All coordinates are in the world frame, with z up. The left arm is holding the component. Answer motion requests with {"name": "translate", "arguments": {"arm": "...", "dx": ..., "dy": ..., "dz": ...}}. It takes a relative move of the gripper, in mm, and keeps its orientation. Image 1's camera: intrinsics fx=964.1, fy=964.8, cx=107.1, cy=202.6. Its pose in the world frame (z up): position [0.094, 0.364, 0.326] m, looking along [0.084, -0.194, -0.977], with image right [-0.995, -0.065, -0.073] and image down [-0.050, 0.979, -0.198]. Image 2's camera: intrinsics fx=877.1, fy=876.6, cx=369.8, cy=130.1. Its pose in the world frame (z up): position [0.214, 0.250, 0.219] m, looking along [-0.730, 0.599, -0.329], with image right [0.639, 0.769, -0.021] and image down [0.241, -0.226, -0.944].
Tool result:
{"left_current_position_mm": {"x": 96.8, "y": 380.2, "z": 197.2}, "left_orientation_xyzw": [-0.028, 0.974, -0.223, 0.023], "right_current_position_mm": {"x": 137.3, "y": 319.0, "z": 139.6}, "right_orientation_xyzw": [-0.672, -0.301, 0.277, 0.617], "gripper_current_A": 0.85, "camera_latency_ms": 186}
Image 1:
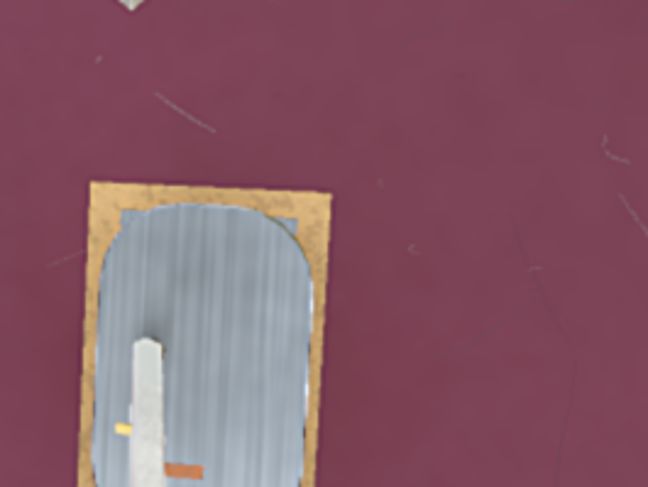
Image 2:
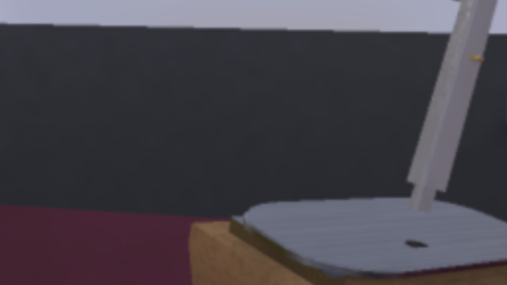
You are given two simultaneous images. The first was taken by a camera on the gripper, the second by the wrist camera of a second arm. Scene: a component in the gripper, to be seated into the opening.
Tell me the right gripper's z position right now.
139.6
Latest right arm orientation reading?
[-0.672, -0.301, 0.277, 0.617]
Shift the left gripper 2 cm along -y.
{"name": "translate", "arguments": {"arm": "left", "dx": 0.0, "dy": -20.0, "dz": 0.0}}
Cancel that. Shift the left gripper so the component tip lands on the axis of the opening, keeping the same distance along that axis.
{"name": "translate", "arguments": {"arm": "left", "dx": -0.8, "dy": 1.9, "dz": -0.5}}
